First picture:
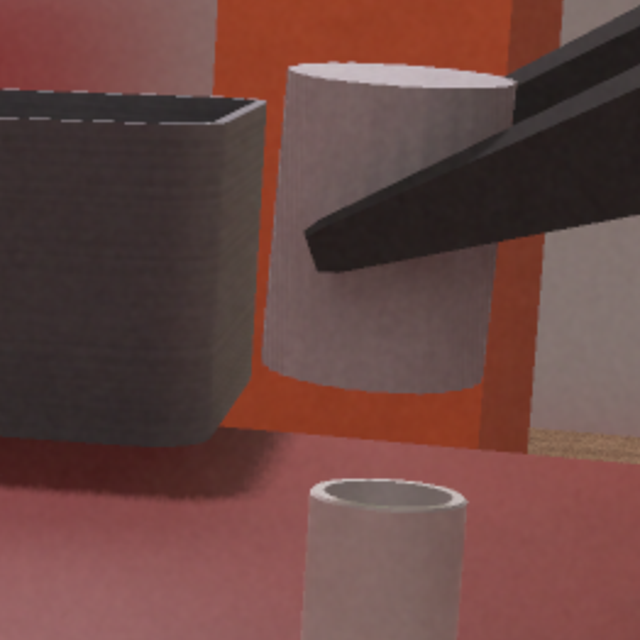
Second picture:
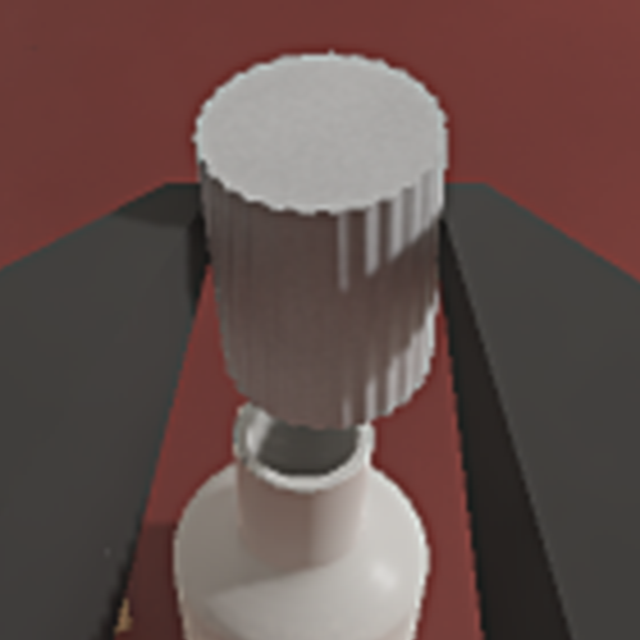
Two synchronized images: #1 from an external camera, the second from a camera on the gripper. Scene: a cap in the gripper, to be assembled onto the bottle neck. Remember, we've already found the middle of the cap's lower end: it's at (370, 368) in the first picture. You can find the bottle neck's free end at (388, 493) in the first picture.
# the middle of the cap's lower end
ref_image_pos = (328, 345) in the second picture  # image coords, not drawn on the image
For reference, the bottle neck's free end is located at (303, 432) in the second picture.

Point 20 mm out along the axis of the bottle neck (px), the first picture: (402, 291)
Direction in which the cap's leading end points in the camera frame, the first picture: [-0.04, 0.97, 0.25]
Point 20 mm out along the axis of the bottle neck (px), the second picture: (306, 306)
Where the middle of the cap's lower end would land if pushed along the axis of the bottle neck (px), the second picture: (324, 416)
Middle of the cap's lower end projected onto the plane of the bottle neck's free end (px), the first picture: (362, 487)
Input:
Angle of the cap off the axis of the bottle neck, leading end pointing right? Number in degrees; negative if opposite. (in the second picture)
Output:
3
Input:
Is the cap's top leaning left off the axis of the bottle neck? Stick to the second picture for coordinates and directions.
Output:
Yes
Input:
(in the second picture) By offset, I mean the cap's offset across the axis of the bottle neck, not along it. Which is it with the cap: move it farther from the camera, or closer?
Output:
Move it closer to the camera, 2.3 mm.
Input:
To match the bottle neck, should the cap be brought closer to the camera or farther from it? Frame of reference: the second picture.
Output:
Closer
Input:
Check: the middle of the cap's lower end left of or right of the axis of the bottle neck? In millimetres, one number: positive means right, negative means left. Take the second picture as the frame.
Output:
2.3
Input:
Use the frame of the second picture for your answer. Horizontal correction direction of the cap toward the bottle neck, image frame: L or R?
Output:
L
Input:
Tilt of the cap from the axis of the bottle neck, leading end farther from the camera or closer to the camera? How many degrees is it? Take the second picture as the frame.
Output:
Farther, 2 deg
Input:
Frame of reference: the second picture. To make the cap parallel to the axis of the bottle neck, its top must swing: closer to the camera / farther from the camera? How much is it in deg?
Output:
Farther, 2 deg
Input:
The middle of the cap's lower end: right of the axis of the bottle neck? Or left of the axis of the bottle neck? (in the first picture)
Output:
Left
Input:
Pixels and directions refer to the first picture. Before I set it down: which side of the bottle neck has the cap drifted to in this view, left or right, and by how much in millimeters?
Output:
Left, 2.5 millimeters
